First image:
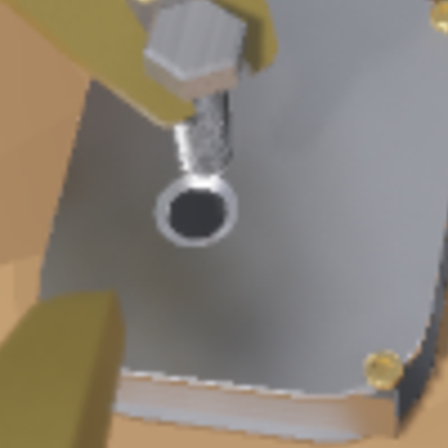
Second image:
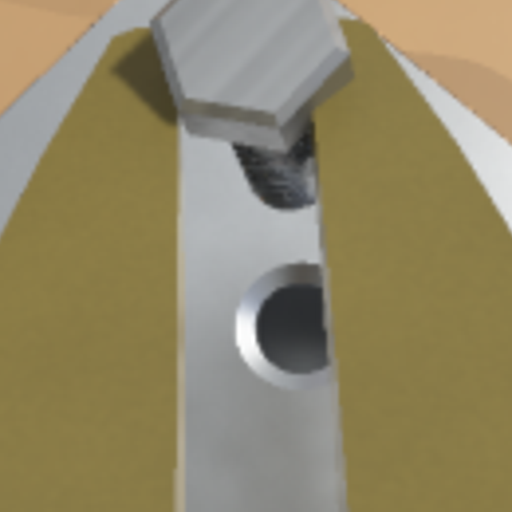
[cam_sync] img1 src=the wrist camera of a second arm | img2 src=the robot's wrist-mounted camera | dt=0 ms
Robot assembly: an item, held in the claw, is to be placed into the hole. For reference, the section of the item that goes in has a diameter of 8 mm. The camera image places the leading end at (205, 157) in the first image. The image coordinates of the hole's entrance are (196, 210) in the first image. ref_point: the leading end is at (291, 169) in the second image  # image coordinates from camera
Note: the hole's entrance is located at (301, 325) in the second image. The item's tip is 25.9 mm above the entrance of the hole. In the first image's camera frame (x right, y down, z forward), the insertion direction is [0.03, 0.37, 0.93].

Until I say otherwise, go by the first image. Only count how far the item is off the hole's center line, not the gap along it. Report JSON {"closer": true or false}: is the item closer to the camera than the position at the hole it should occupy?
{"closer": true}
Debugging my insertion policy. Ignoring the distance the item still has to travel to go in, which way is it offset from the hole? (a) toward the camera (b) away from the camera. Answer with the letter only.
a
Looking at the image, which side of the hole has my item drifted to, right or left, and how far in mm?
Right, 3 mm
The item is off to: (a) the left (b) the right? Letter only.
b
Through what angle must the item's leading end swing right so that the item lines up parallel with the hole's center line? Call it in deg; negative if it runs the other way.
4.5
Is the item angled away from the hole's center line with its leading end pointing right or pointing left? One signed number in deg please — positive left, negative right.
4.5
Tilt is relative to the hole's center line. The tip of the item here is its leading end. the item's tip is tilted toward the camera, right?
yes
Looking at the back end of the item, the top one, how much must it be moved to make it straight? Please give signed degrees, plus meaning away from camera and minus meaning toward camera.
-1.7°
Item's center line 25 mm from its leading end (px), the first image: (196, 54)
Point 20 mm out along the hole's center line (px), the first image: (180, 143)
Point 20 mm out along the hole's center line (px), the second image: (298, 273)
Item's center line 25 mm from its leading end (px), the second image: (254, 57)
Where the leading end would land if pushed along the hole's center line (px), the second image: (295, 252)
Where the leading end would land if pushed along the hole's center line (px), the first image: (225, 243)
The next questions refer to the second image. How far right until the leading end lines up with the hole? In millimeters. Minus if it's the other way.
0
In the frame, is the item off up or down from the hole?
up
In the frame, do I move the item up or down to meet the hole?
down
